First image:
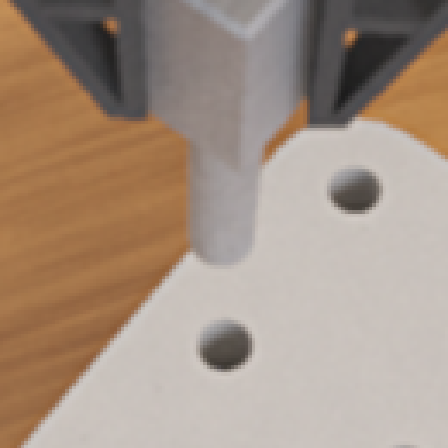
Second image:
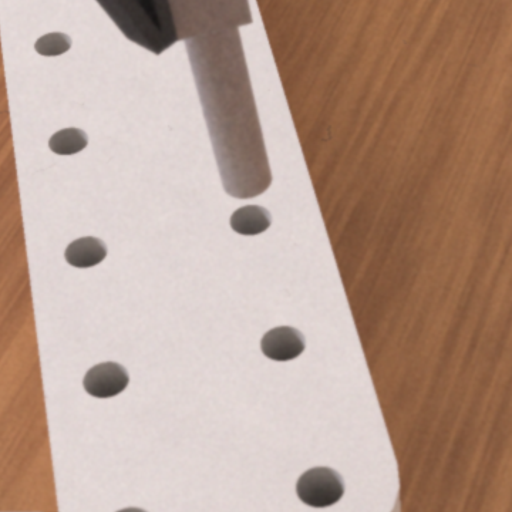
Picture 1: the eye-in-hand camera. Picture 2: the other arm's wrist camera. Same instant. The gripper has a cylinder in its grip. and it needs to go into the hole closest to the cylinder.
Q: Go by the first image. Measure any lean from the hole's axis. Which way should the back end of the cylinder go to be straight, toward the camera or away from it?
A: Away from the camera, by 3.0°.
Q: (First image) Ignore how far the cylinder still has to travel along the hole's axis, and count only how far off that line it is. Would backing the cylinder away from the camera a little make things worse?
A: No
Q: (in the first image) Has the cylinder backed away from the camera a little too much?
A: No
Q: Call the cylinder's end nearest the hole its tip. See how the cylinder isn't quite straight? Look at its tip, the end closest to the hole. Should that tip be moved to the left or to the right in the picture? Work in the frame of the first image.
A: Right
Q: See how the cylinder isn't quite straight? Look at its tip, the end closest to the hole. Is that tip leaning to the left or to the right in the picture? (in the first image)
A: Left
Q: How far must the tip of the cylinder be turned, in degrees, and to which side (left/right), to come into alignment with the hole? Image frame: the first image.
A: 2.8 degrees, right
